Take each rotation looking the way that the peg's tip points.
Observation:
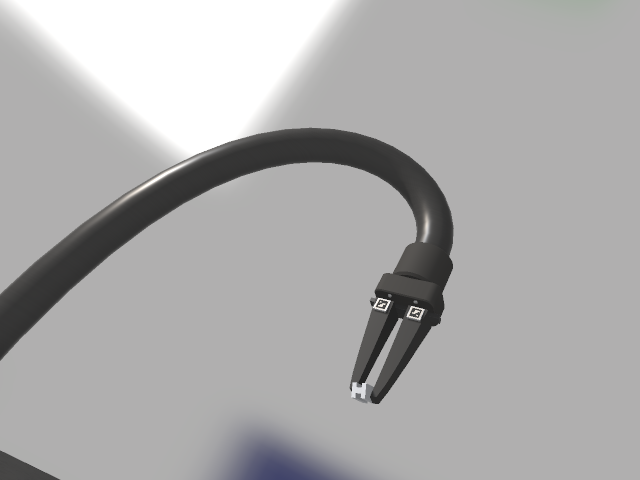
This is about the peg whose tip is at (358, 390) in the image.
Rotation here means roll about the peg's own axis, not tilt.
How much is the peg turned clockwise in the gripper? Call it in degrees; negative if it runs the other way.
15
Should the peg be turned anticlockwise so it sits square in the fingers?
yes
